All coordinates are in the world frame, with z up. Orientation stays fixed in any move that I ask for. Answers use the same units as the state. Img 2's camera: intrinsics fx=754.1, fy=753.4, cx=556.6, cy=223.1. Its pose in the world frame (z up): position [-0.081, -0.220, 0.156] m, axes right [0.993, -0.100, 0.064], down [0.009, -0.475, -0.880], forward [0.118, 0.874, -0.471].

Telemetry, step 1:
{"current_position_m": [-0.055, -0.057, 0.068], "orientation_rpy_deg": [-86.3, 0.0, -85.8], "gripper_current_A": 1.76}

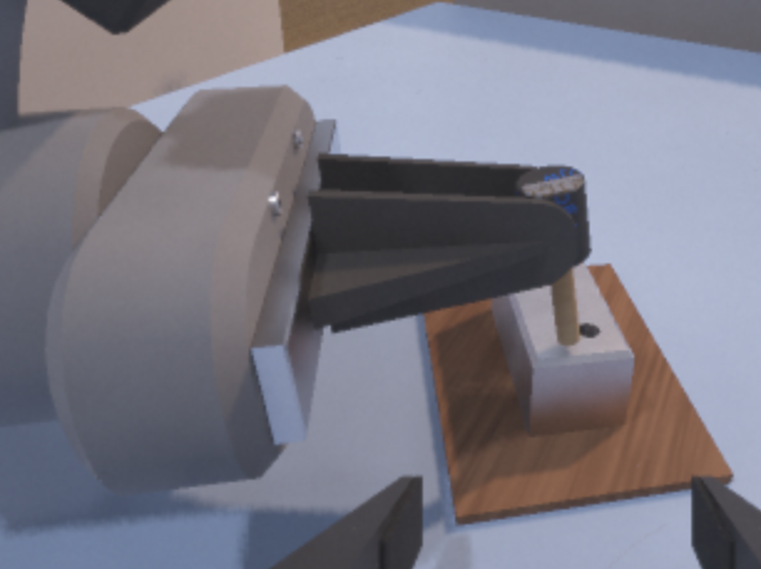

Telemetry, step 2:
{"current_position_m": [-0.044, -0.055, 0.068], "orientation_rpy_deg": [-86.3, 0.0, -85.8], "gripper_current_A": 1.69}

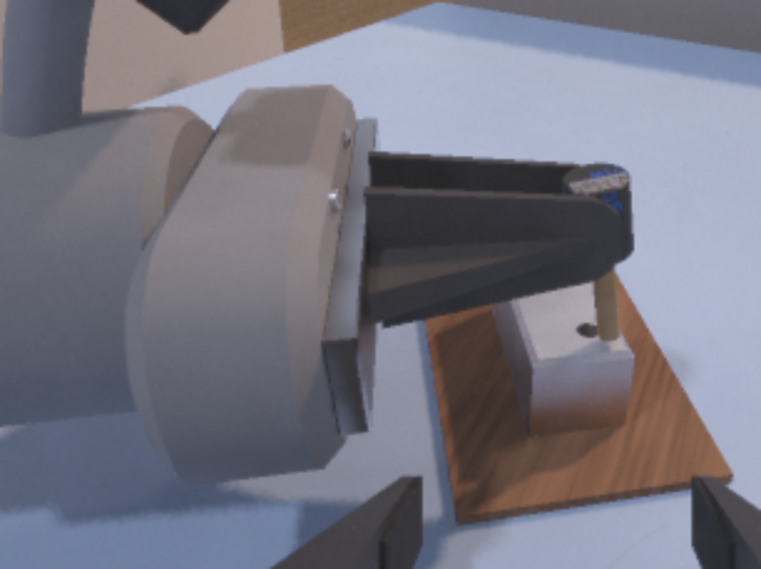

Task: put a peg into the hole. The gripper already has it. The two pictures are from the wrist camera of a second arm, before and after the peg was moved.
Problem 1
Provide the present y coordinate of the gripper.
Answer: -0.055

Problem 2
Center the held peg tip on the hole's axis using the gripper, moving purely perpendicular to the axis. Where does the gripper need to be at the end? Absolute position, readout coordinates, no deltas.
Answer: [-0.049, -0.049, 0.068]

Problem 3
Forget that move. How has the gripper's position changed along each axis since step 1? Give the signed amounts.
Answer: [0.011, 0.002, 0.000]
